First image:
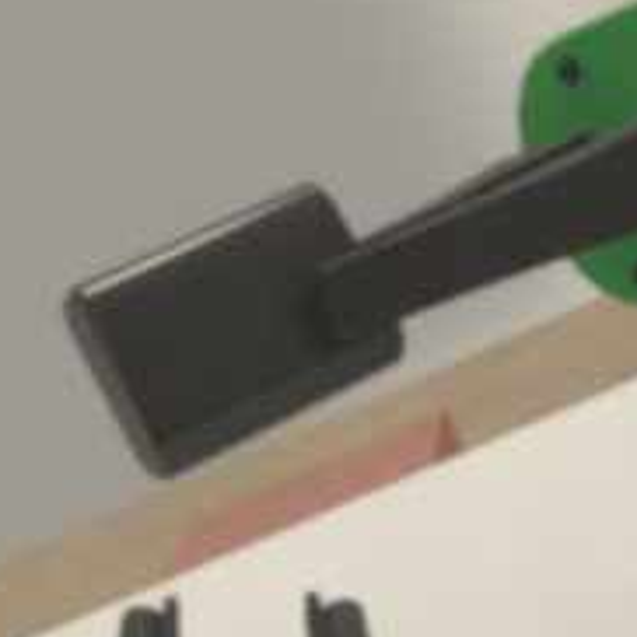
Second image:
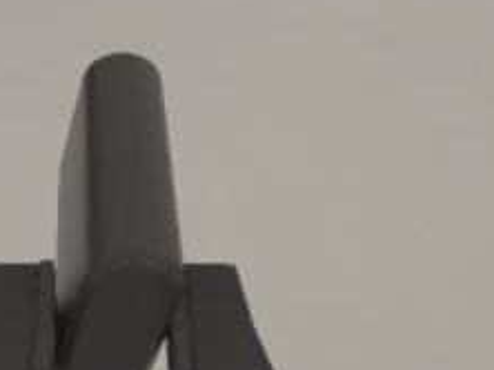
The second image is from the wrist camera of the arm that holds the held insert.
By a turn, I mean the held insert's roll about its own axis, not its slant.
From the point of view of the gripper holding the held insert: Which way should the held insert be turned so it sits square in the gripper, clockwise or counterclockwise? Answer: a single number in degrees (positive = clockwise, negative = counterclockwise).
-12
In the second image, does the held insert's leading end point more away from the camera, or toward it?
Away
